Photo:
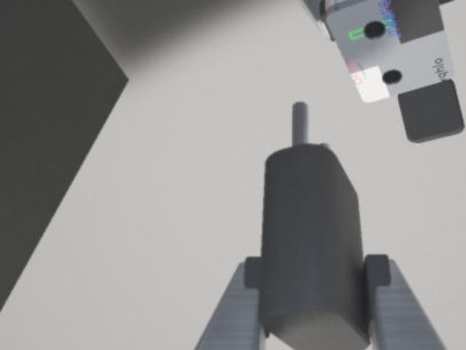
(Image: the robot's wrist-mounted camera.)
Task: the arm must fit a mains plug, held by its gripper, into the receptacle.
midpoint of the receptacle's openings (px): (383, 55)
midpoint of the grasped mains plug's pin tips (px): (312, 127)
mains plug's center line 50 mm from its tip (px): (316, 294)
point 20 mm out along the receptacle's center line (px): (391, 105)
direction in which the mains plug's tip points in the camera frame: [0.00, -0.81, 0.59]
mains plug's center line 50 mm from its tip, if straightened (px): (316, 294)
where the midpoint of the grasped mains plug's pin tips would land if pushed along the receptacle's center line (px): (311, 84)
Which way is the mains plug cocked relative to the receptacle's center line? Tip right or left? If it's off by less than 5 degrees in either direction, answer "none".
none
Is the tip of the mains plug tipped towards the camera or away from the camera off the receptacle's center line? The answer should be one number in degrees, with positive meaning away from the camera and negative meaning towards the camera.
0
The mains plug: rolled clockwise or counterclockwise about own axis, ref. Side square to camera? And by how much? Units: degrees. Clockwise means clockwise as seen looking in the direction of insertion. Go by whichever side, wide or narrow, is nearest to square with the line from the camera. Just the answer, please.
counterclockwise, 19 degrees
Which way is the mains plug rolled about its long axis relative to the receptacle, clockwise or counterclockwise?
clockwise
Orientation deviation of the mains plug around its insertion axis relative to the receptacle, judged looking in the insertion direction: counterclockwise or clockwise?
clockwise
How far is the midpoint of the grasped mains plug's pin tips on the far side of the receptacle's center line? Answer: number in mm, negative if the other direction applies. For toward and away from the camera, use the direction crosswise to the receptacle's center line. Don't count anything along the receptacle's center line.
8
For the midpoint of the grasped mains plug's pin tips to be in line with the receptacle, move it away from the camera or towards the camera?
towards
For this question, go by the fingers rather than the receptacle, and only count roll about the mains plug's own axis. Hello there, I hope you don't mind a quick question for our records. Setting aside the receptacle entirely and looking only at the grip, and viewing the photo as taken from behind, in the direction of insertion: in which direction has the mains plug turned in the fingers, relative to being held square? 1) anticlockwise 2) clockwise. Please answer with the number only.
1
